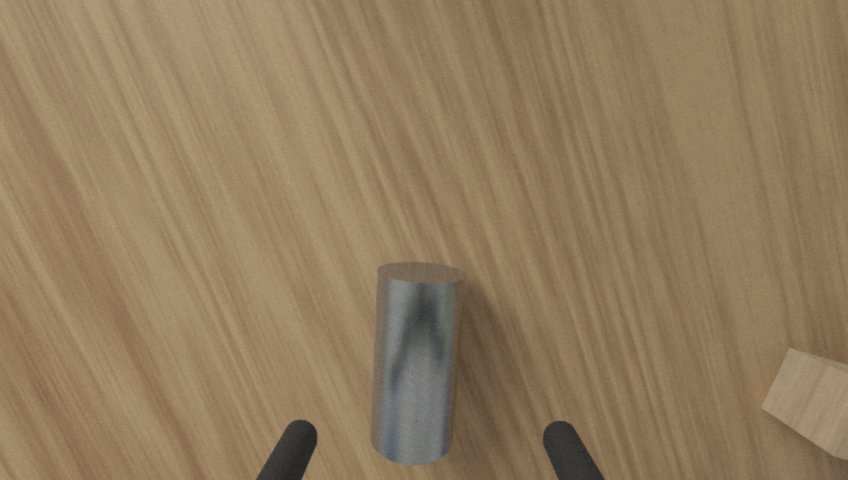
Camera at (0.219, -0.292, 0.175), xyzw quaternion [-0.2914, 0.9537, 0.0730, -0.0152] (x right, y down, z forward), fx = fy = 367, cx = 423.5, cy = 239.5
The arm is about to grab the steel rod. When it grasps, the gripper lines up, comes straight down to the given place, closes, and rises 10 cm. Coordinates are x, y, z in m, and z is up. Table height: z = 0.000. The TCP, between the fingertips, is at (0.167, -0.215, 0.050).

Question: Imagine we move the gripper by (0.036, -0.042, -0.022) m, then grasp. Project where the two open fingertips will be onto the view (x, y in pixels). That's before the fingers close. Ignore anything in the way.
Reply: (313, 279) and (516, 278)

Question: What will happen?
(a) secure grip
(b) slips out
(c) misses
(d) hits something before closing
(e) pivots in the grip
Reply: b
